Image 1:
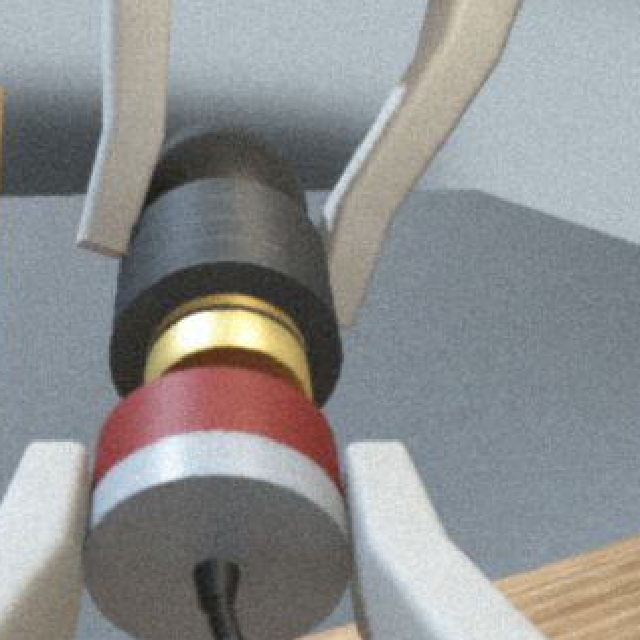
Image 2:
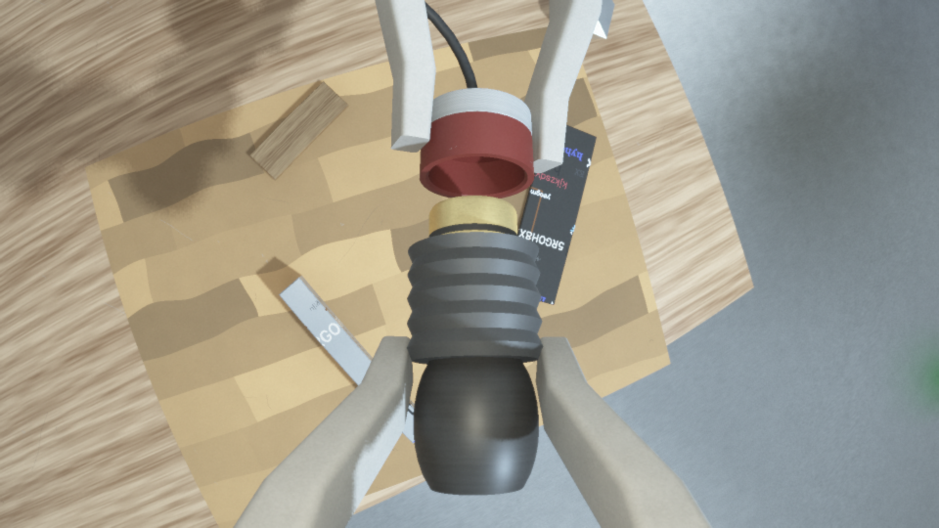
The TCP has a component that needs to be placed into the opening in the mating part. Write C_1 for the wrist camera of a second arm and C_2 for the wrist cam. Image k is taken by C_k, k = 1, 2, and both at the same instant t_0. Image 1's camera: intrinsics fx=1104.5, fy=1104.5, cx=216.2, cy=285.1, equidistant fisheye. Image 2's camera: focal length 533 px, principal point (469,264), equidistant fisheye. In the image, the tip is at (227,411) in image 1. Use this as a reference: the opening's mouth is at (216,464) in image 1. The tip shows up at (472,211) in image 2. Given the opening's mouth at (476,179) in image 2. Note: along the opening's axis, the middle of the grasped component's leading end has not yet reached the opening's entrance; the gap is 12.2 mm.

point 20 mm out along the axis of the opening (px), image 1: (216,387)
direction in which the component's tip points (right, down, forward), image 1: [0.01, 0.53, -0.84]
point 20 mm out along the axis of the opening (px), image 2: (477,235)
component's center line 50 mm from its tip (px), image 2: (475,366)
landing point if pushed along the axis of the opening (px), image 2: (472,177)
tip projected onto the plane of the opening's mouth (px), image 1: (228,459)
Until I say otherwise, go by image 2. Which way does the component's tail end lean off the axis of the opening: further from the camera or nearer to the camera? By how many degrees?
0 degrees
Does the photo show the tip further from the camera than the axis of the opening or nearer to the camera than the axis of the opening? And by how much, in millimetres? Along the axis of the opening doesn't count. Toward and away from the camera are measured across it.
nearer, 1.6 mm
